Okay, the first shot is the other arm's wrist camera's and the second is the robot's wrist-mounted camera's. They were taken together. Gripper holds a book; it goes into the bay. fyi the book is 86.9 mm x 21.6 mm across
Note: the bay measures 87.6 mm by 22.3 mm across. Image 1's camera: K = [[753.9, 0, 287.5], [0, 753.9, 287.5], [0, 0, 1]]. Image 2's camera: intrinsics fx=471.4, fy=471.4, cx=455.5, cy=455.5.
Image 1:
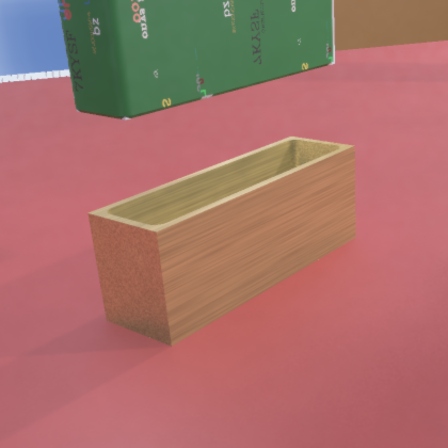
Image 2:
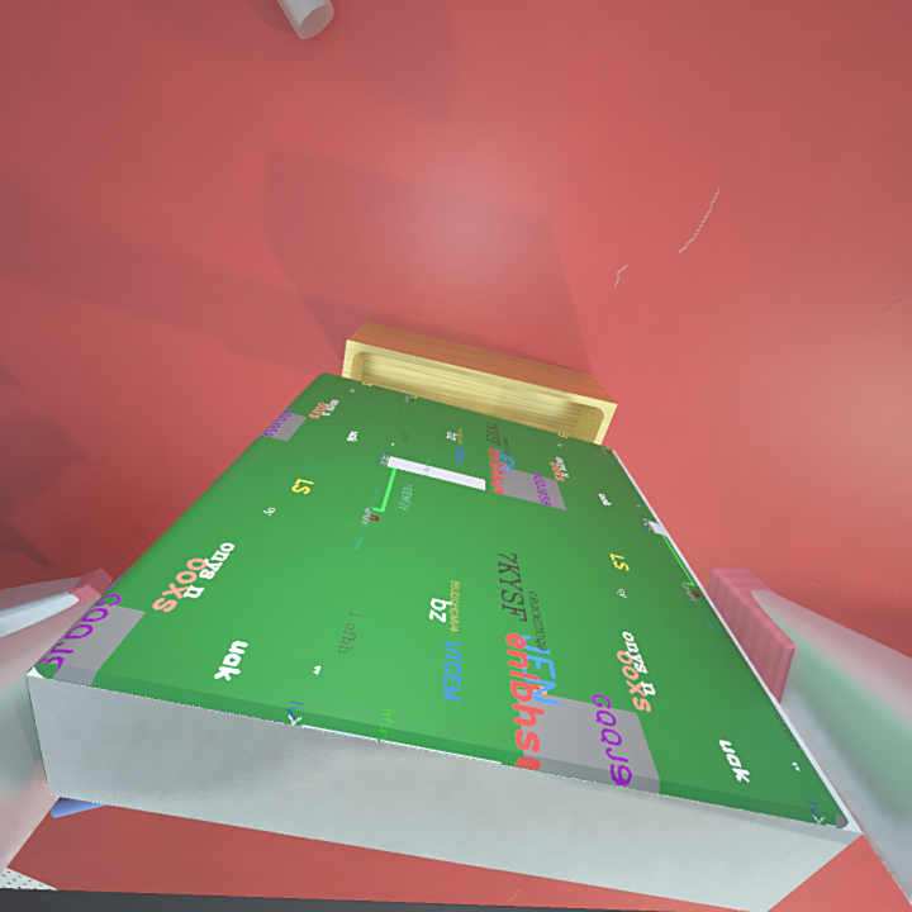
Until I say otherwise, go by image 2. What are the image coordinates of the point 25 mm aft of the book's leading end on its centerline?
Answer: (460, 486)
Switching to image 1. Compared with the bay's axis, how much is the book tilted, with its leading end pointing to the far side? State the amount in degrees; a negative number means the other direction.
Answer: 0
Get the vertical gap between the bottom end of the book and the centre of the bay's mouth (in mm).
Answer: 28.5
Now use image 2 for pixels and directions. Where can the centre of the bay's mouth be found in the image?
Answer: (475, 410)
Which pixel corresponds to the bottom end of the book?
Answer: (461, 443)
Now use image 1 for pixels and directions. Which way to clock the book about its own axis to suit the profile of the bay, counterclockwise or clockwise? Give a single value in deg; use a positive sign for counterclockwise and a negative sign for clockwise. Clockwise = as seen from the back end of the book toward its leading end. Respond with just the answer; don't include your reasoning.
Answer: 2
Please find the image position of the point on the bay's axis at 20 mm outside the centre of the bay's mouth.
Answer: (230, 111)
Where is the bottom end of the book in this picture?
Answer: (218, 85)
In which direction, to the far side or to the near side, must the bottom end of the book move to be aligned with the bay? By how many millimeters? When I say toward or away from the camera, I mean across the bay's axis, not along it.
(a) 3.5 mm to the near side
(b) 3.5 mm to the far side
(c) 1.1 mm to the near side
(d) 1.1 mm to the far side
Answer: b
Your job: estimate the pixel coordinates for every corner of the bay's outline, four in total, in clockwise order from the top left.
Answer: (101, 211), (292, 138), (344, 146), (156, 226)
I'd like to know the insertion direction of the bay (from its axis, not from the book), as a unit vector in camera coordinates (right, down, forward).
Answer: [0.05, 0.90, 0.44]
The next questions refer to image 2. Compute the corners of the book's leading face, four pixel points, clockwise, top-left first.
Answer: (318, 372), (613, 450), (587, 505), (309, 436)
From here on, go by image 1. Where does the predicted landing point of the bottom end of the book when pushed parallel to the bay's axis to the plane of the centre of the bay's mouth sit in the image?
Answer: (226, 179)
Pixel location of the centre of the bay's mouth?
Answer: (235, 175)
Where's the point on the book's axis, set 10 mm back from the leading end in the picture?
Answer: (215, 49)
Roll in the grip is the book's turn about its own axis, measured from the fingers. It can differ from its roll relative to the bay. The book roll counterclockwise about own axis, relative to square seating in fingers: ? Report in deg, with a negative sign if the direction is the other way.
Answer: -14
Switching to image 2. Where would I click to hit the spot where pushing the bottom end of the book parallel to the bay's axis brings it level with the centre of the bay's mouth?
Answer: (462, 408)
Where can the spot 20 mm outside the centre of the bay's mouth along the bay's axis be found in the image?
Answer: (476, 433)
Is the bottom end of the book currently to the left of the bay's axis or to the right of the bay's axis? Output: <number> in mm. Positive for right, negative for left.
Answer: -4.4
